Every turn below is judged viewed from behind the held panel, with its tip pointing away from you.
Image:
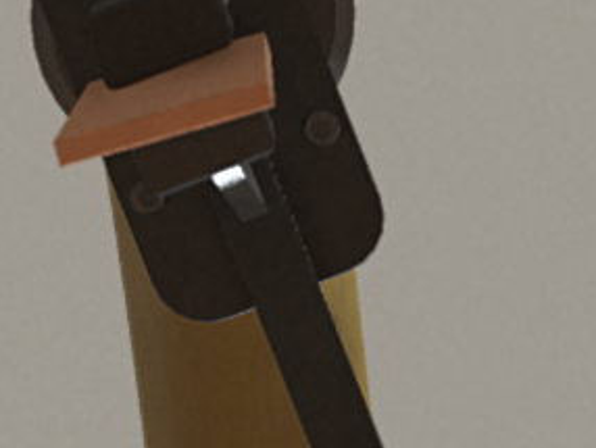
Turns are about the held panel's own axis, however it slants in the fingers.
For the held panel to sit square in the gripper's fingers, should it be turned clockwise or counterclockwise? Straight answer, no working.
Clockwise
